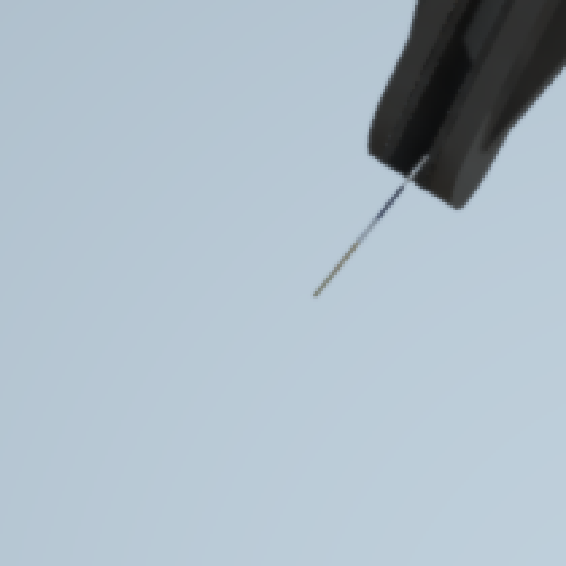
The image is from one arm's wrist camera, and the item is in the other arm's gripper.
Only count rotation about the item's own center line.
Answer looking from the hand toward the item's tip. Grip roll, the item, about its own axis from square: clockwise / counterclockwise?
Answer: counterclockwise
